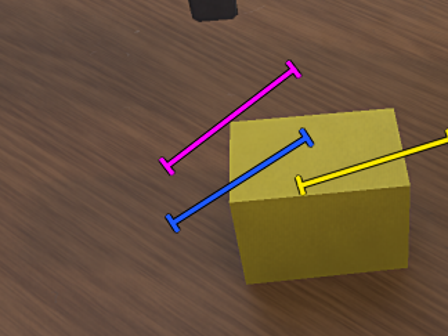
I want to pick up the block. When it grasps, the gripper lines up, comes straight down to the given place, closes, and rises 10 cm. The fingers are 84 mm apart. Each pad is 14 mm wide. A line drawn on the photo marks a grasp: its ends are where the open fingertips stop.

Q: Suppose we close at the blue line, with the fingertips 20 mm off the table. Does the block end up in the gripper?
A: No.
